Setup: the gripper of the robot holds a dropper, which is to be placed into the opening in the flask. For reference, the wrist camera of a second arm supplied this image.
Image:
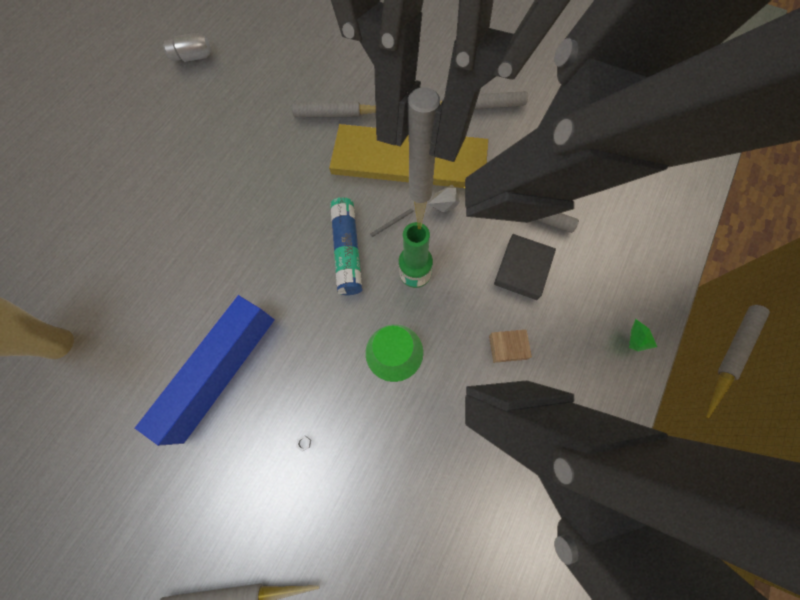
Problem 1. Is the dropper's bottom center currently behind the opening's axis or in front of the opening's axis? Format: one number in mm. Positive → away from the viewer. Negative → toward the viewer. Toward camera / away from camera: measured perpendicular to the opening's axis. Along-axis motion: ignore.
-0.7
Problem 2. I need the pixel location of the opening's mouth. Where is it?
x=416, y=234
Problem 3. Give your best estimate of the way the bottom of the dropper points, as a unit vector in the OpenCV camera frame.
[0.01, 0.31, 0.95]
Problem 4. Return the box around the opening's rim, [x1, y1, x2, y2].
[406, 225, 426, 242]
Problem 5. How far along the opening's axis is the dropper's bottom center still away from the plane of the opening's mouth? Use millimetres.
9.8 mm
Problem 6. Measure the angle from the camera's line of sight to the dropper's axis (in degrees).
29°
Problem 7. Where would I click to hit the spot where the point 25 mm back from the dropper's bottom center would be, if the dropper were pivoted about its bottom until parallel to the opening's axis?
x=420, y=207
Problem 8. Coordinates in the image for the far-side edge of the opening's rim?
x=416, y=225
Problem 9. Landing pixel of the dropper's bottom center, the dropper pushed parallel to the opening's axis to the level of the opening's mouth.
x=419, y=234
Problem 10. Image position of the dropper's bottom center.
x=419, y=227
